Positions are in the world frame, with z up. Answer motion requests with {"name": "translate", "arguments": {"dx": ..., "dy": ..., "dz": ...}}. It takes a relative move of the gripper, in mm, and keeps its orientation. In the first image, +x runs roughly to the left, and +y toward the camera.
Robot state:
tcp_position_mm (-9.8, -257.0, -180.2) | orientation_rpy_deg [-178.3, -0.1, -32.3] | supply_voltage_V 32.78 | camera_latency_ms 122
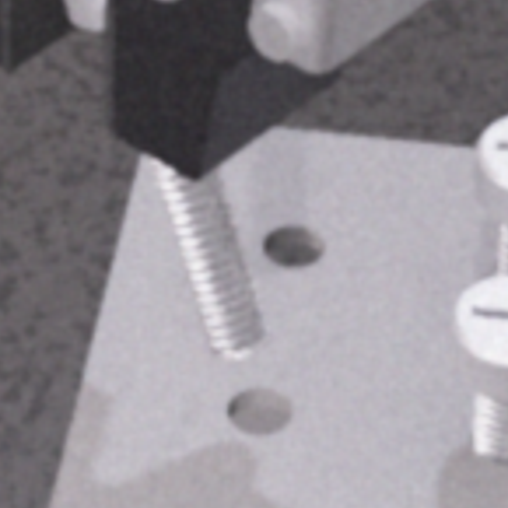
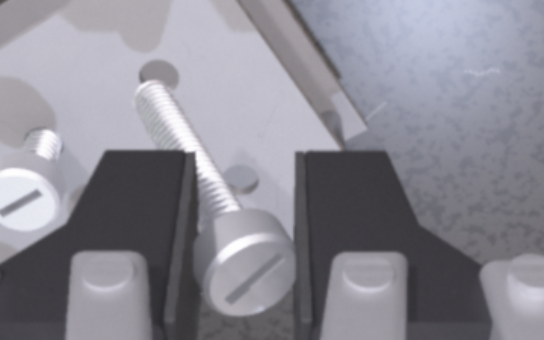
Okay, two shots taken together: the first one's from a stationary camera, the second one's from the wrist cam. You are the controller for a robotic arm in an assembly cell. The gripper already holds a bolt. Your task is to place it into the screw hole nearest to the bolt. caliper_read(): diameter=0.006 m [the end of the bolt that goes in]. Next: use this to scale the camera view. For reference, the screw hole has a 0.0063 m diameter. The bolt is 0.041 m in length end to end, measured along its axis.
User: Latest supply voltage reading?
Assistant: 32.78 V
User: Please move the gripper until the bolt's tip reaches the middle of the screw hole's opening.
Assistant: {"name": "translate", "arguments": {"dx": -1.5, "dy": -2.0, "dz": -10.5}}
